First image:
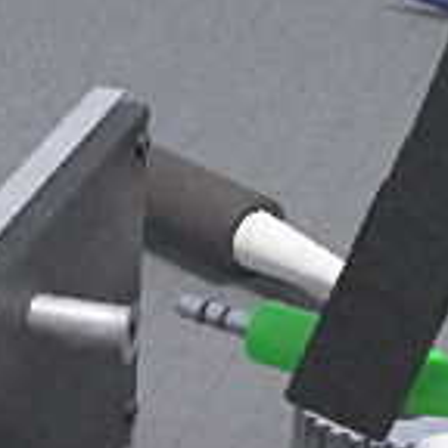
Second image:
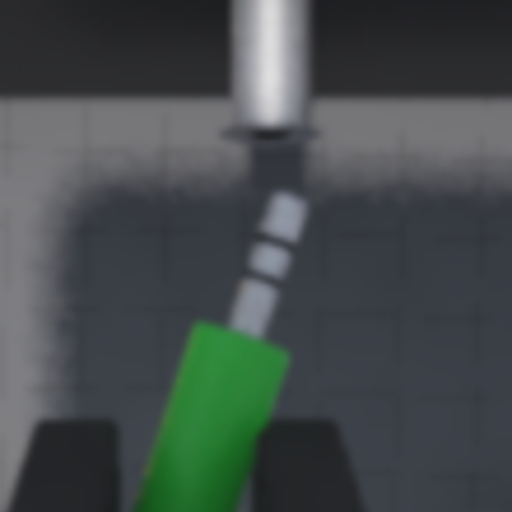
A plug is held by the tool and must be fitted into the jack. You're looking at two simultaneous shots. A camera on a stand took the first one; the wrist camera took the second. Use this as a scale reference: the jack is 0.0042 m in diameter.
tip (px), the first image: [180, 304]
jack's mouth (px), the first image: [131, 332]
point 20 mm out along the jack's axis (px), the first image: [264, 352]
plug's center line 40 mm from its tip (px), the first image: [422, 381]
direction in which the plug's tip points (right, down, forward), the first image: [-0.81, -0.27, 0.53]
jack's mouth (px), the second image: [270, 134]
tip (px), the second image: [291, 195]
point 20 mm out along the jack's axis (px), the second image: [270, 344]
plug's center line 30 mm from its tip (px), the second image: [187, 503]
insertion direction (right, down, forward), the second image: [0.00, -1.00, -0.02]
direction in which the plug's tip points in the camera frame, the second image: [0.32, -0.95, -0.03]
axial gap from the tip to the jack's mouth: 0.67 cm
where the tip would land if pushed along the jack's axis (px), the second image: [291, 122]
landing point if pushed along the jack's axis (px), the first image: [136, 298]
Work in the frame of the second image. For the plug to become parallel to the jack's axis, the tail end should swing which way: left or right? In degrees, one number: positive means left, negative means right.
-19
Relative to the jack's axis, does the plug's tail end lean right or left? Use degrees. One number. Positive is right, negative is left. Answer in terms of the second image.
-19
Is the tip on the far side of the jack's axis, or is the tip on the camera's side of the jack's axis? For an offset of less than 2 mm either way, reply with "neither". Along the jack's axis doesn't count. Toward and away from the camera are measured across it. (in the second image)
camera's side
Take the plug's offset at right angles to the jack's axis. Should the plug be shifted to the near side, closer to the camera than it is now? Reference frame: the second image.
No
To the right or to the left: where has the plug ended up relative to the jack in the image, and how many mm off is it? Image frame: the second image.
To the right, 2.0 mm
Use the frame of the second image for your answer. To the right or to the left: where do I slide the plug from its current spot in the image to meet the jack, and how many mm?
To the left, 2.0 mm
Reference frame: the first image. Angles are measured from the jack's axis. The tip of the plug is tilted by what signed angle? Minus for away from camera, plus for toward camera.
-17°
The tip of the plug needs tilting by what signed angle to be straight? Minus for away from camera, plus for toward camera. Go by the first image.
+17°
